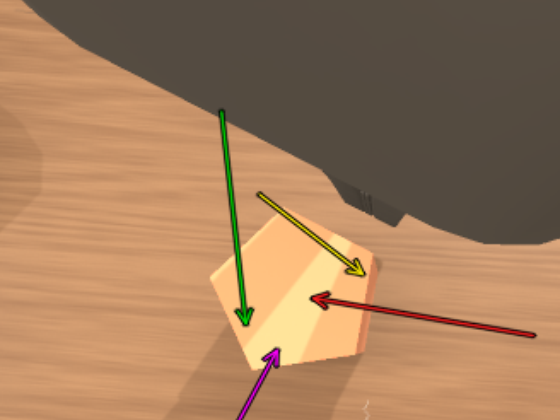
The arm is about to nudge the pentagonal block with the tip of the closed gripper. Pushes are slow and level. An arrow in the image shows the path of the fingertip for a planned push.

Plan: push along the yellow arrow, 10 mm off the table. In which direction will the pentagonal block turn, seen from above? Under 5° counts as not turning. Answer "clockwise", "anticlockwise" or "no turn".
clockwise
